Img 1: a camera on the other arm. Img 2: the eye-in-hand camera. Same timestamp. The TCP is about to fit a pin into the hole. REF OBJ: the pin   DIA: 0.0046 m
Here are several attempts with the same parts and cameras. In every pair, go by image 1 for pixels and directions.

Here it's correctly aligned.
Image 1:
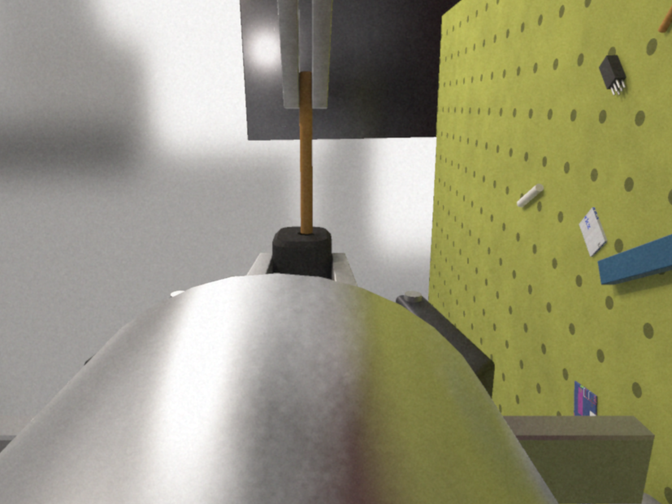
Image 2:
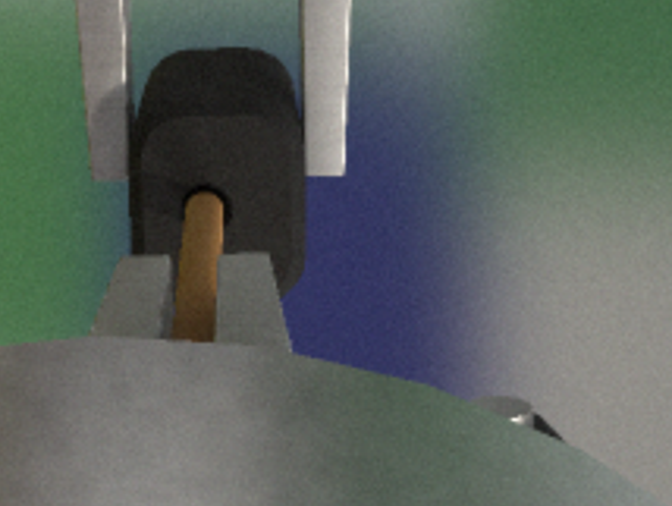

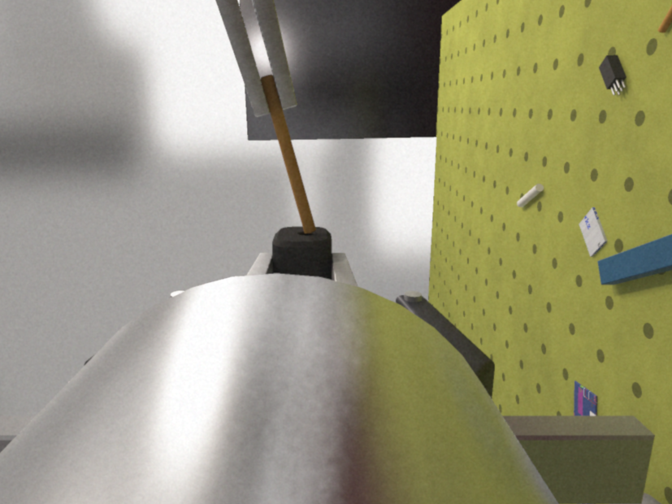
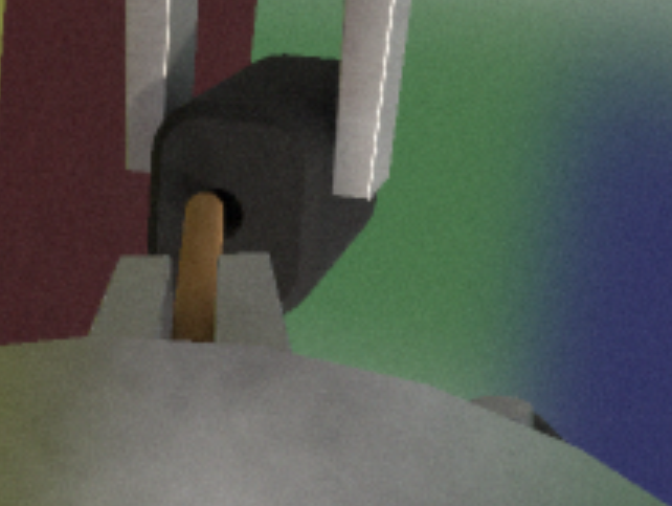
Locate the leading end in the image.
[310, 231]
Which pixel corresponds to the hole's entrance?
[306, 233]
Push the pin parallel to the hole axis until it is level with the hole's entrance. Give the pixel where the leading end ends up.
[310, 233]
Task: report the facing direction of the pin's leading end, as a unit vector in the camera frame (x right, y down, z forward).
[0.26, 0.93, 0.24]

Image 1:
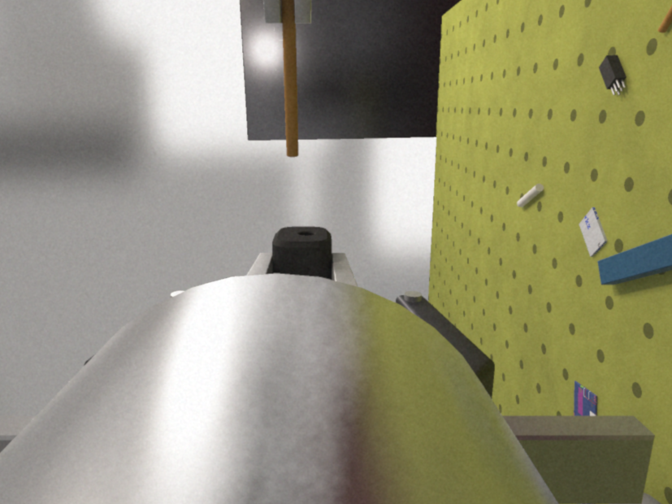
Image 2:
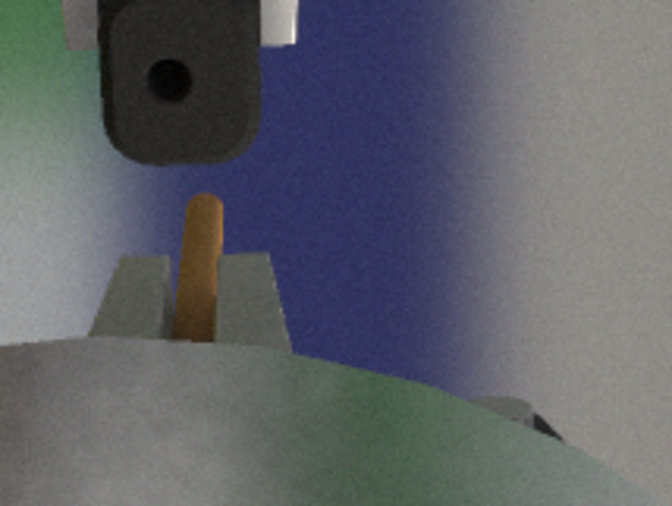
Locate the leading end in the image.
[292, 155]
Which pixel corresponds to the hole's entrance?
[306, 233]
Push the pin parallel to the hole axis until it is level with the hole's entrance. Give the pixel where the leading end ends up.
[293, 229]
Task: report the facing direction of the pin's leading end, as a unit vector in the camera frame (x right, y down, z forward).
[0.01, 0.91, 0.41]

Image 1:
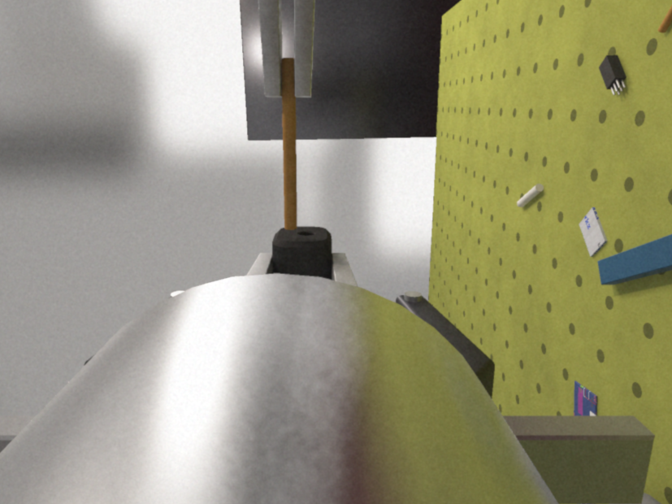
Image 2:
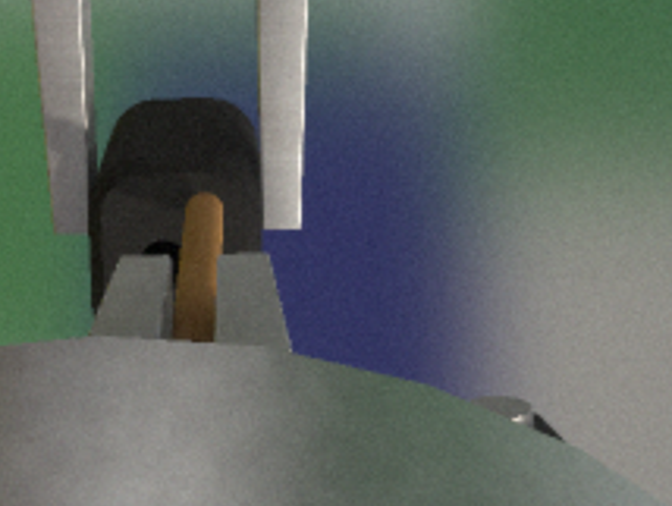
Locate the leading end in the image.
[290, 228]
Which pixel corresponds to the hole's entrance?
[306, 233]
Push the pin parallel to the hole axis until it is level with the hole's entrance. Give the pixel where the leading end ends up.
[290, 238]
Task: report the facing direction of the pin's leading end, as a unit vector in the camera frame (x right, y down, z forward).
[0.00, 0.97, 0.24]

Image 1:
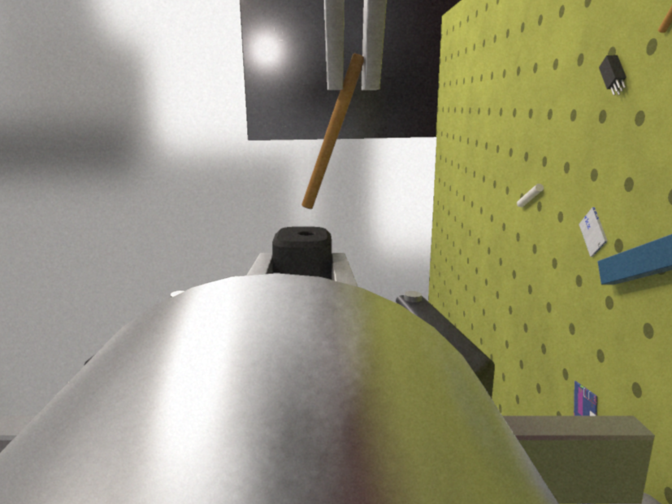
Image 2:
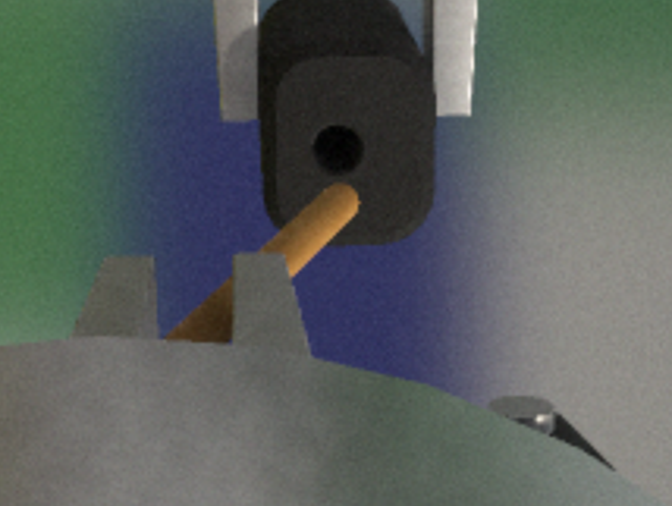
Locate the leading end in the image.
[306, 207]
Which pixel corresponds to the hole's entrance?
[306, 233]
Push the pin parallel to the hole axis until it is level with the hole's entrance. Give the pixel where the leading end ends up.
[306, 230]
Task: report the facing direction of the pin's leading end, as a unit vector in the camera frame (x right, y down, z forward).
[-0.33, 0.92, 0.23]

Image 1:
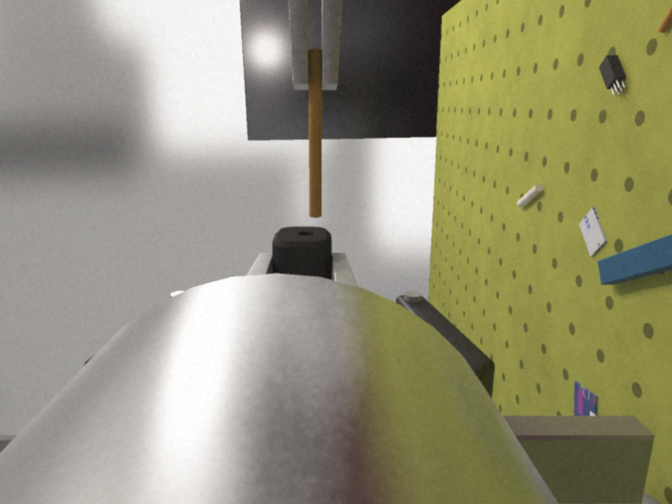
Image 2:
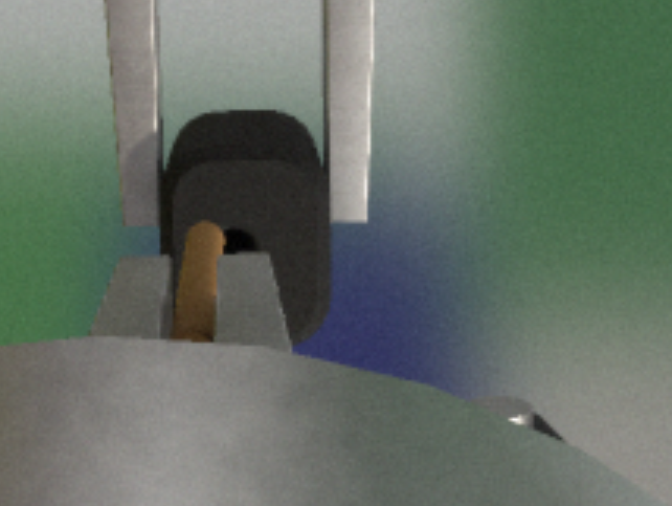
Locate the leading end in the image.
[315, 216]
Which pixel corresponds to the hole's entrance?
[306, 233]
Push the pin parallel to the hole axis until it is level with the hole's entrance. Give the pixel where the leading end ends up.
[315, 235]
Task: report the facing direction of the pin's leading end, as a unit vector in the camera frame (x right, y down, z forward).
[0.00, 0.97, 0.24]
